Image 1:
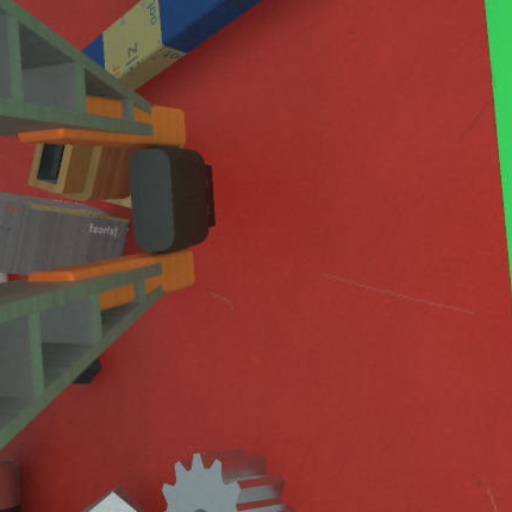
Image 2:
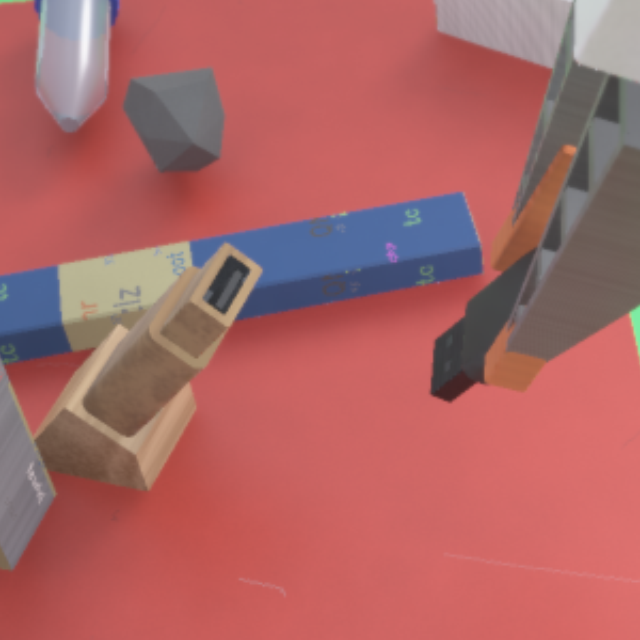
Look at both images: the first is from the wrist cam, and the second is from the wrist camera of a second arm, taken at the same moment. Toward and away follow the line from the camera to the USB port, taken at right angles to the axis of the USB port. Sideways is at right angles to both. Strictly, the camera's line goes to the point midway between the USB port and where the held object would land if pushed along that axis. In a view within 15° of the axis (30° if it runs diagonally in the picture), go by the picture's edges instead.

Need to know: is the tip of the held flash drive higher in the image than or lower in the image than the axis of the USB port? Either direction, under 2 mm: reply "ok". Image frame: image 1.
Lower

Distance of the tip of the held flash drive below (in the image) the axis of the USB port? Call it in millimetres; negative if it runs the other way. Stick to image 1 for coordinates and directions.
8

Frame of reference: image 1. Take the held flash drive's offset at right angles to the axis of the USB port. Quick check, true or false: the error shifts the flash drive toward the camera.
True

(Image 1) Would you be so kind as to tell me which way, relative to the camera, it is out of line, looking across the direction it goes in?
Toward the camera

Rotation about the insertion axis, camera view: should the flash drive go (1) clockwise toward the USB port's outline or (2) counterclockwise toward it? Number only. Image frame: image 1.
1

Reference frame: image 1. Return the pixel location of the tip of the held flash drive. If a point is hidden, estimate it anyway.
x=202, y=196

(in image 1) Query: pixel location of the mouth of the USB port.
x=52, y=155

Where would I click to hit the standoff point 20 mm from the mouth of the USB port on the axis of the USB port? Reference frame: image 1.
x=11, y=151

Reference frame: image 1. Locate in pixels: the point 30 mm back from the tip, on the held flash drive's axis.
x=162, y=199

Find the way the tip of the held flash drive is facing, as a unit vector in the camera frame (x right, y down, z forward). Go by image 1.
[0.17, -0.05, 0.98]

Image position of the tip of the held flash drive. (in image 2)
x=441, y=371

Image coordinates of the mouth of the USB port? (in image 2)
x=227, y=284

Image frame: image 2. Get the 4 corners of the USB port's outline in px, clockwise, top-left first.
x=229, y=253, x=252, y=269, x=224, y=315, x=201, y=299

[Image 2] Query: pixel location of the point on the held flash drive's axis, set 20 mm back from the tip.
x=505, y=322

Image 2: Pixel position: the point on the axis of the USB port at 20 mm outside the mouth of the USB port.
x=279, y=229

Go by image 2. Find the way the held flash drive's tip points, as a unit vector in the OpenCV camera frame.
[-0.59, 0.39, 0.71]

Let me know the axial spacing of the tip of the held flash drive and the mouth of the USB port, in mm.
15 mm

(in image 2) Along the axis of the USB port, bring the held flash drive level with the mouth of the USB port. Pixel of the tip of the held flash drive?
x=398, y=405

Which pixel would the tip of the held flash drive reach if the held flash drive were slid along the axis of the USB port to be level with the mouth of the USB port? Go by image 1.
x=217, y=195
